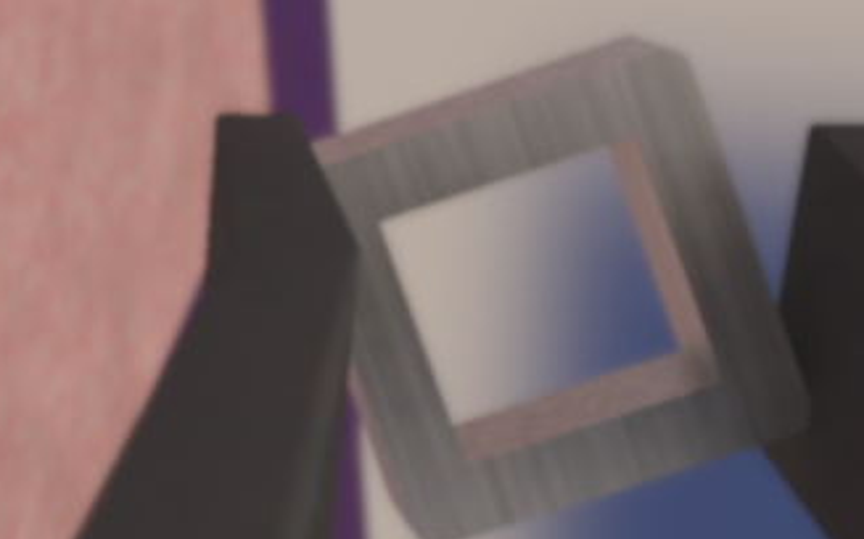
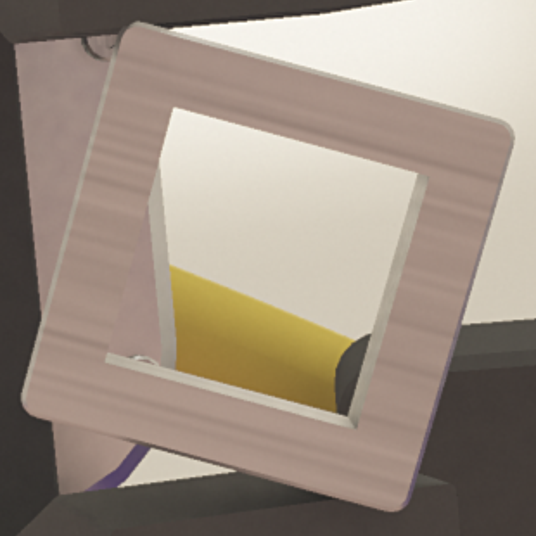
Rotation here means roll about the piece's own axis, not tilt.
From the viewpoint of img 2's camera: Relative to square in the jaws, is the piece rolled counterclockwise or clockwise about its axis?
clockwise
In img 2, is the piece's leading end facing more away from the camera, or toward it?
toward
